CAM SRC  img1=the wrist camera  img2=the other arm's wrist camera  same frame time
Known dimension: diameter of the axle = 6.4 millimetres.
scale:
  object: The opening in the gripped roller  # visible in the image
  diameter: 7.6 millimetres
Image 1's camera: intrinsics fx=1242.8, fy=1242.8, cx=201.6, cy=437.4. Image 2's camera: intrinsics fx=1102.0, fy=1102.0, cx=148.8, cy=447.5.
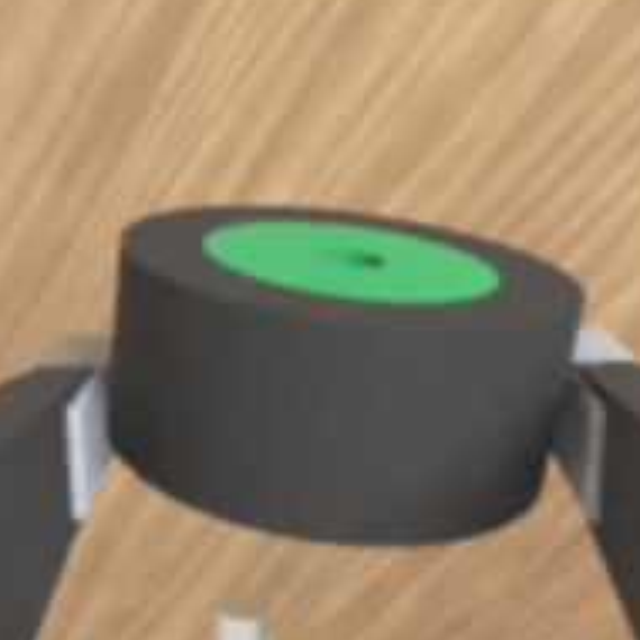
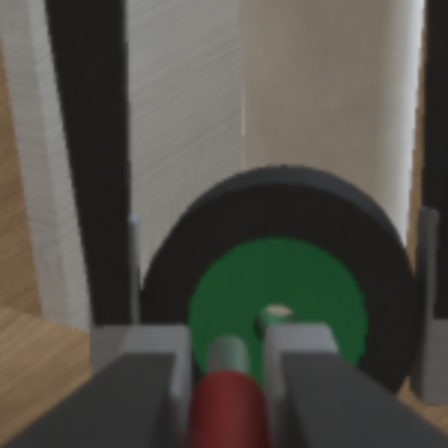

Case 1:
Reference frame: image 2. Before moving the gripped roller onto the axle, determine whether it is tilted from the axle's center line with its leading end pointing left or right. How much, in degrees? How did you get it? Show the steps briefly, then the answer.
Leading end at (276, 327)
20 mm back along its center line: (281, 298)
If it were straight, that would be at (271, 302)
The difference has a component of 9.3 px right
At about 5.34 px/mm, that's 9.3 / 5.34 = 1.7 mm
Its rear end leans asin(1.7 / 20) = 5° that way, so its leading end points left
Final answer: left, 5°

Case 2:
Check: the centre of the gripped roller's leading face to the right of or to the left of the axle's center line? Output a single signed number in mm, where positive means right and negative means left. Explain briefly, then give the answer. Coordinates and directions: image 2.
Leading end at (276, 327), axle at (227, 355)
Gap along the axis ≈ 20.1 mm
Pushed straight on, it lands at (281, 357)
Its miss has a component of 53.9 px right
Scale that way ≈ 6.51 px/mm
Offset = 53.9 / 6.51 = 8.3 mm
Final answer: 8.3

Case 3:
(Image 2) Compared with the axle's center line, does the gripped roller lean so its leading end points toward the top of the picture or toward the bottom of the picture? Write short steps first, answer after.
Leading end at (276, 327)
20 mm back along its center line: (281, 298)
If it were straight, that would be at (271, 302)
The difference has a component of 4.9 px toward the top of the picture
At about 5.25 px/mm, that's 4.9 / 5.25 = 0.9 mm
Its rear end leans asin(0.9 / 20) = 3° that way, so its leading end points toward the bottom of the picture
Final answer: down

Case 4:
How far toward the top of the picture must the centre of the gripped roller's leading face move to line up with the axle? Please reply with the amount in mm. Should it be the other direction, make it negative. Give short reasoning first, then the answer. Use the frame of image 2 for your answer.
Leading end at (276, 327), axle at (227, 355)
Gap along the axis ≈ 20.1 mm
Pushed straight on, it lands at (281, 357)
Its miss has a component of 0.6 px toward the bottom of the picture
Scale that way ≈ 6.3 px/mm
Offset = 0.6 / 6.3 = 0.1 mm
Final answer: 0.1
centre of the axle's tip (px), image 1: (242, 607)
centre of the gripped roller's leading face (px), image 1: (321, 449)
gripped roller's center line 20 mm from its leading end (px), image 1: (347, 275)
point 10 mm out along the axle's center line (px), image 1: (245, 529)
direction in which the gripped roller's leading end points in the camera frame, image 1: [-0.10, 0.92, 0.38]
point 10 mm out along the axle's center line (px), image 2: (227, 340)
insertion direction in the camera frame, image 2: [-0.07, 0.33, -0.94]
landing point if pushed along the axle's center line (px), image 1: (313, 610)
